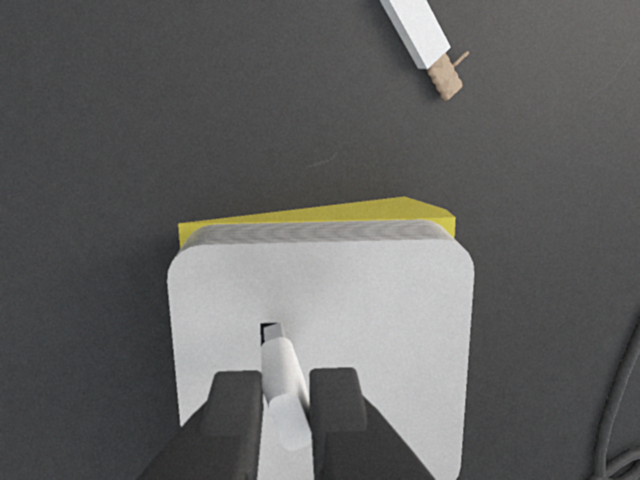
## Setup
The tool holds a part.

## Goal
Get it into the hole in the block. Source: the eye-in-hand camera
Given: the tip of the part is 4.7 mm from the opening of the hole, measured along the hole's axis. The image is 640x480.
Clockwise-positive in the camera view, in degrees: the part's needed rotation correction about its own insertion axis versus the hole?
16.5°
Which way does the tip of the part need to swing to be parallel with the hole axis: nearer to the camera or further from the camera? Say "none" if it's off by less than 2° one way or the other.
Nearer
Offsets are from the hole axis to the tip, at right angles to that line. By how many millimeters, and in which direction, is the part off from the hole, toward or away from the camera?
2.1 mm toward the camera
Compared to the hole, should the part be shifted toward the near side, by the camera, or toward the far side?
Toward the far side, 2.1 mm.
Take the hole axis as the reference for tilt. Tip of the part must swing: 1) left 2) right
2
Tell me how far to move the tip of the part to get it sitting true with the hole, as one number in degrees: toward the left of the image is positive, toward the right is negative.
-4.1°
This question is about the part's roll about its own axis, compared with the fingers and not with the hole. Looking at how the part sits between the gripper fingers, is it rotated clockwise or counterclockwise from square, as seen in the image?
Counterclockwise
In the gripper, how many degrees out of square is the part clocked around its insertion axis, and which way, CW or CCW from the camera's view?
16.6° CCW
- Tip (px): (279,346)
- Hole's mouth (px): (270,344)
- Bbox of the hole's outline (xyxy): [259, 322, 280, 366]
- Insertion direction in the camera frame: [-0.04, -0.28, 0.96]
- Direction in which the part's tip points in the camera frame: [-0.11, -0.22, 0.97]
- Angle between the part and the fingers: 4.5°
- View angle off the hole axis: 26.7°
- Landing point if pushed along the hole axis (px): (280,337)
